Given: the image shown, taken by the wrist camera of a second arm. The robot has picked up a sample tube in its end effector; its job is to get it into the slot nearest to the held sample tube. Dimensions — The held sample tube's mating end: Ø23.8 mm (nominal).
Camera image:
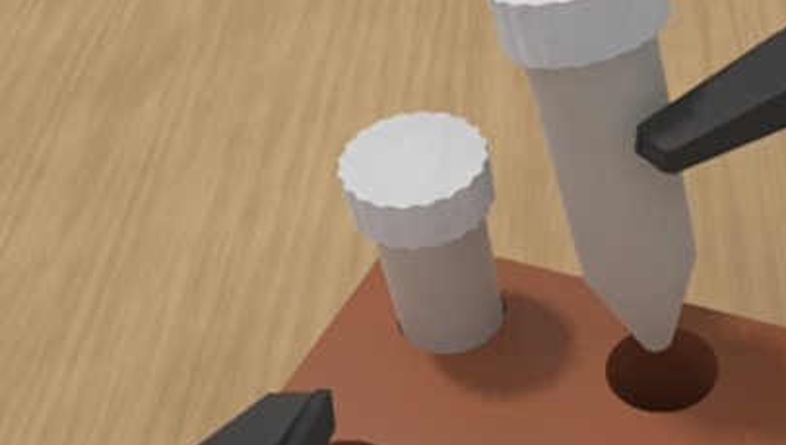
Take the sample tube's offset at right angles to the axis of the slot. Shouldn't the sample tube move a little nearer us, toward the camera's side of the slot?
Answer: Yes
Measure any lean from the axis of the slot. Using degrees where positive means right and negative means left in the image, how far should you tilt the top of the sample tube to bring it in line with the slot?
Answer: 9°
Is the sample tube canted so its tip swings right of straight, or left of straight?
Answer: Right
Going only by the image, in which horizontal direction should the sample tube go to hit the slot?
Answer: Rightward
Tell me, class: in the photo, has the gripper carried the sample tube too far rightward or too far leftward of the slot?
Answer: It has carried it too far leftward.
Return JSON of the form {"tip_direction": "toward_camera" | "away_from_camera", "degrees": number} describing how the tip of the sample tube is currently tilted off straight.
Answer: {"tip_direction": "toward_camera", "degrees": 10}
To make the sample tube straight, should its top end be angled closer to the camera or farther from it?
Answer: It should be angled closer to the camera.
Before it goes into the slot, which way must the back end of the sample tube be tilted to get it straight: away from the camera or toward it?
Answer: The back end must be tilted 10° toward the camera.
